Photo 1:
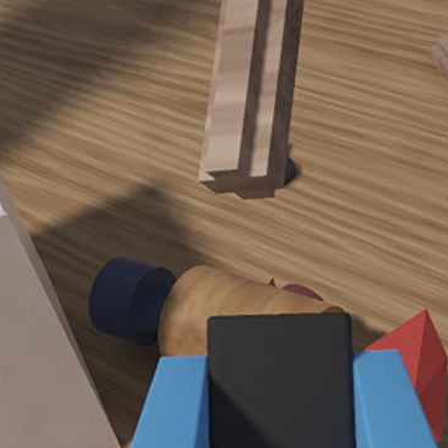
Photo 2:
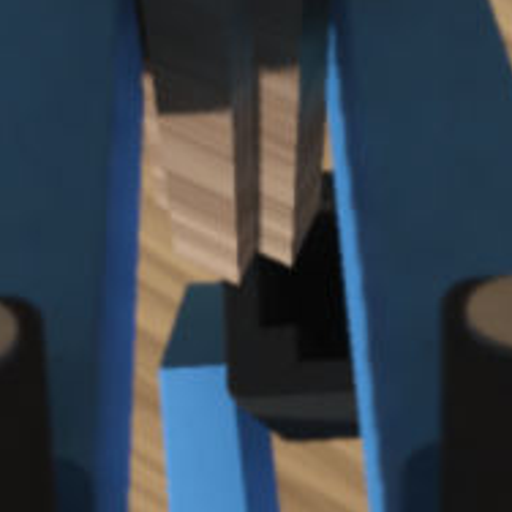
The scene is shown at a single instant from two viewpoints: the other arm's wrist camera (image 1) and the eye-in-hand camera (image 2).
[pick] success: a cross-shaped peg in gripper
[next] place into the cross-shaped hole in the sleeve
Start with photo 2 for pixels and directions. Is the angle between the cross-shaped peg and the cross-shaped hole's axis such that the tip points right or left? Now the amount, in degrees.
Left, 8°
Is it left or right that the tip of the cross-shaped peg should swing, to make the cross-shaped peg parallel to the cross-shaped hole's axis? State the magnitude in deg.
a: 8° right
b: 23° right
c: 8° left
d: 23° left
a
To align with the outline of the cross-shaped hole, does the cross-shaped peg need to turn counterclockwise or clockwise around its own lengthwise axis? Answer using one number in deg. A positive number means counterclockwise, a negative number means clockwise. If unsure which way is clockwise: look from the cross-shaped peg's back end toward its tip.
27
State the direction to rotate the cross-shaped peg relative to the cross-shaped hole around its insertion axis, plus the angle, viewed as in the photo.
counterclockwise, 27°
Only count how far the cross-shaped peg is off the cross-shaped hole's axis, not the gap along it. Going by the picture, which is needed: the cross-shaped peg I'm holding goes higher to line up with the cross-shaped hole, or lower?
lower
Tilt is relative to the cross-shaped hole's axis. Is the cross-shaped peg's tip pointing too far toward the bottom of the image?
Yes
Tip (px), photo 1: (240, 185)
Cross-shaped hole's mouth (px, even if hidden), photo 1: (279, 324)
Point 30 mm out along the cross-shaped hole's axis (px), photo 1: (272, 115)
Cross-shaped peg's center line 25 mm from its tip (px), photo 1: (259, 26)
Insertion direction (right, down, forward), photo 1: [0.03, 0.99, -0.14]
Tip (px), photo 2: (238, 204)
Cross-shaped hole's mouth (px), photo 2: (334, 280)
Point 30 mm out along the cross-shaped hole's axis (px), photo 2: (289, 211)
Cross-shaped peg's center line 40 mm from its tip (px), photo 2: (231, 14)
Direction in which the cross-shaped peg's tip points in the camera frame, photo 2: [-0.01, 0.44, 0.90]
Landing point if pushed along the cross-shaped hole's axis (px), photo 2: (274, 252)
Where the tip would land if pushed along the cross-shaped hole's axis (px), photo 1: (244, 328)
